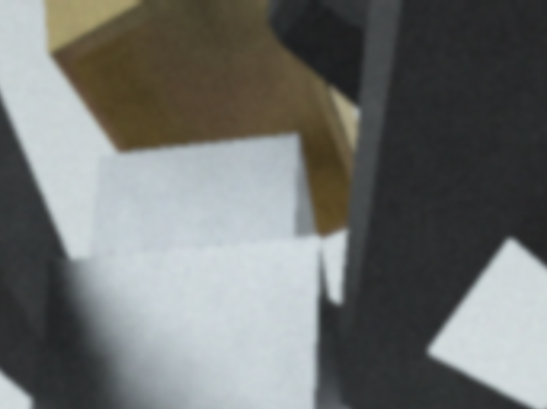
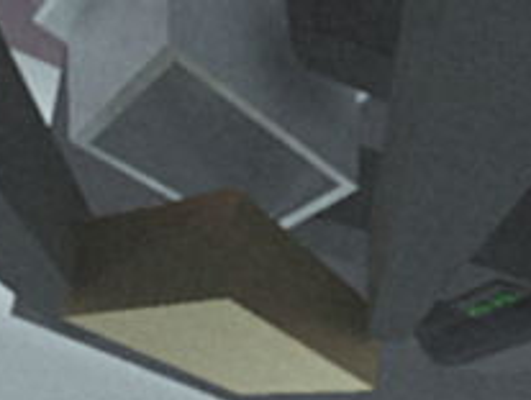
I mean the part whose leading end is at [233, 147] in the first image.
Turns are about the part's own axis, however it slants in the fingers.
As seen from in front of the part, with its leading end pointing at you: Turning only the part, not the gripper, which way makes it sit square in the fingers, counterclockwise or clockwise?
Counterclockwise

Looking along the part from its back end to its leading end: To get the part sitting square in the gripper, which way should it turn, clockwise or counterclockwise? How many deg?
Clockwise, 31.4°

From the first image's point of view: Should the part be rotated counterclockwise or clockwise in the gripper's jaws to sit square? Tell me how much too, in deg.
Counterclockwise, 31.4°
